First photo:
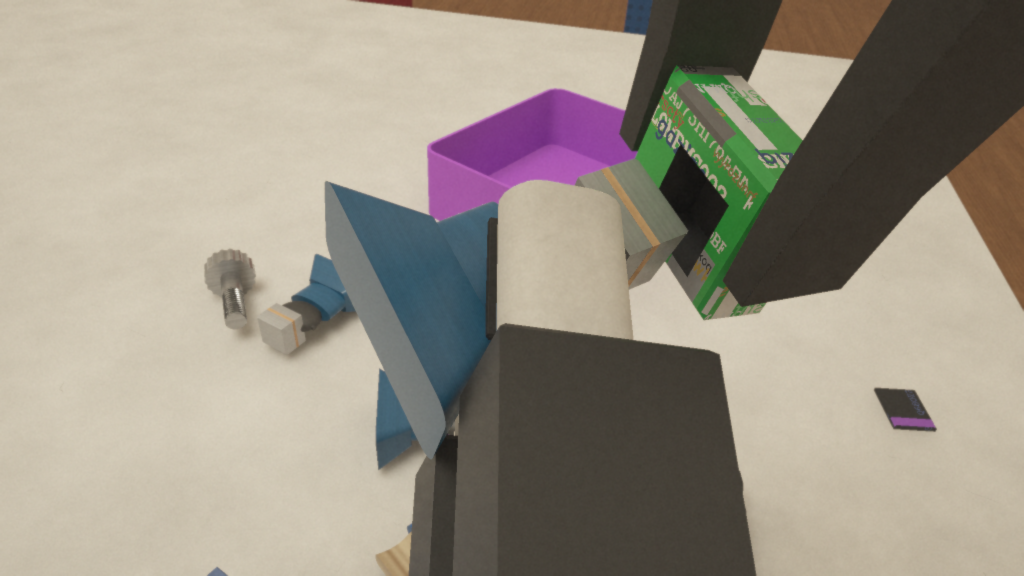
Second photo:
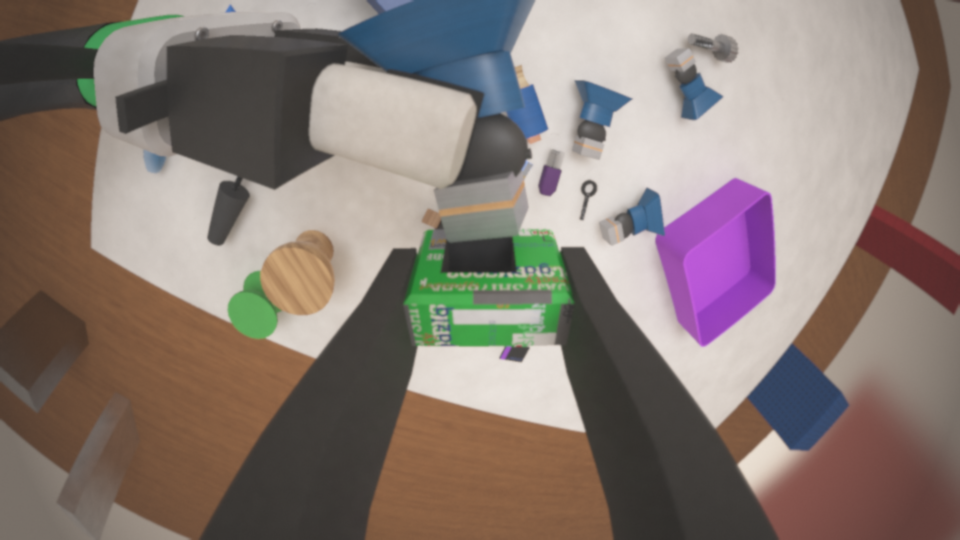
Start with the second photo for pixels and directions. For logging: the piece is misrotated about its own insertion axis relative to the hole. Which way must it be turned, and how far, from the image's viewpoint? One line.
counterclockwise 13 degrees

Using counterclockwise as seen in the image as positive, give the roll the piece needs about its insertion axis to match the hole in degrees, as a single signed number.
13

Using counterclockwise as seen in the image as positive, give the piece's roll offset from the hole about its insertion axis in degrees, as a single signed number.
-13

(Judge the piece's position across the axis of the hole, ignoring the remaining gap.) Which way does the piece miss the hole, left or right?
right

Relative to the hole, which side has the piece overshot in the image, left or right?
Right

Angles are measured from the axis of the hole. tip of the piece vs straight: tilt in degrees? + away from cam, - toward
-9°

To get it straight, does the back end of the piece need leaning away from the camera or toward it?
Toward the camera

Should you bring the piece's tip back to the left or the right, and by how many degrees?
The left, 11°

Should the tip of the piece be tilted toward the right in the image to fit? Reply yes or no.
no

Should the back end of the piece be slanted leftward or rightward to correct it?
It should be slanted rightward.

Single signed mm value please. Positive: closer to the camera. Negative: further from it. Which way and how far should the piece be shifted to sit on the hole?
5.1

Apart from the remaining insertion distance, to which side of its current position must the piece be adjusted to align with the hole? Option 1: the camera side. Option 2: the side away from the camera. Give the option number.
1

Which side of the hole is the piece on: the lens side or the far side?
the far side
